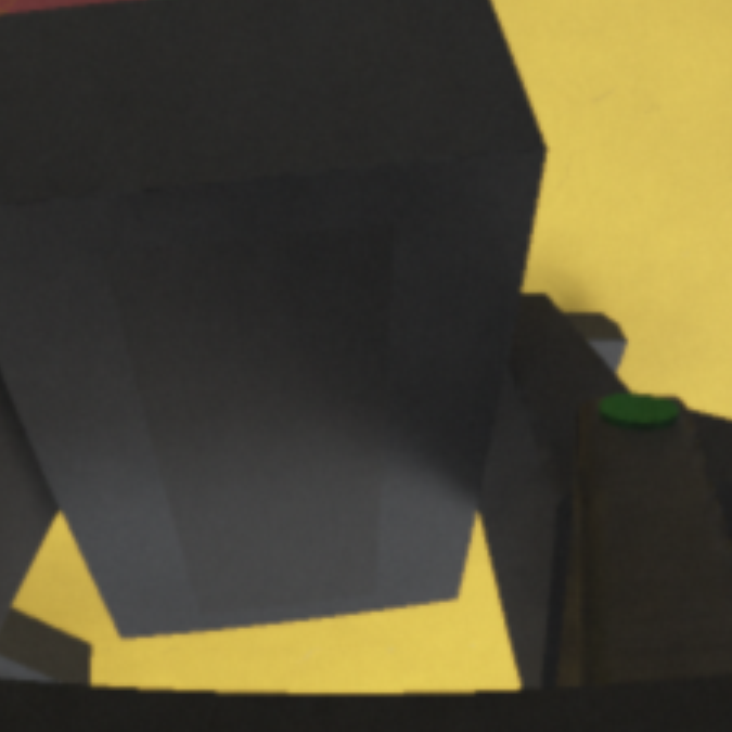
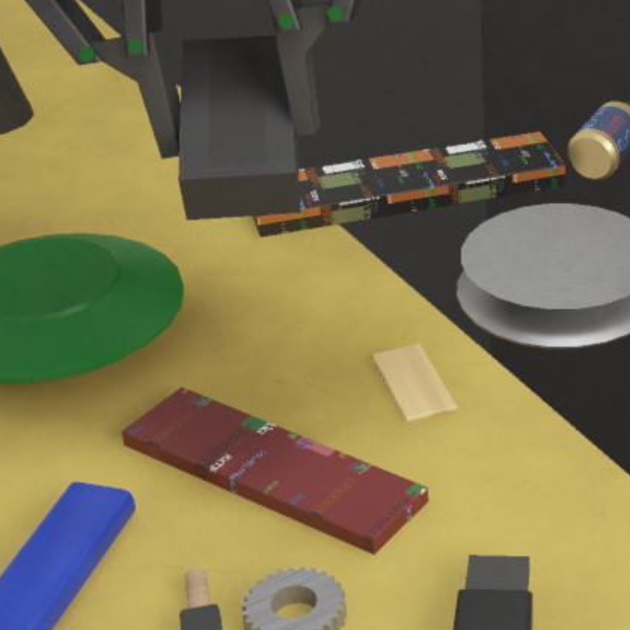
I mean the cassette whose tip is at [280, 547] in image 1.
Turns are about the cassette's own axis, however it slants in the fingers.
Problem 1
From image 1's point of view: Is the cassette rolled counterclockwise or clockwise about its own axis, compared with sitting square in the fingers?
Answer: Counterclockwise
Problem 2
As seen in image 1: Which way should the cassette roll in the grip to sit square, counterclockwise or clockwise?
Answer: Clockwise
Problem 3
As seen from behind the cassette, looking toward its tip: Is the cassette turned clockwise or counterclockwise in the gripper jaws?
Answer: Counterclockwise
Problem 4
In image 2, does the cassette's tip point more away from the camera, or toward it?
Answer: Toward
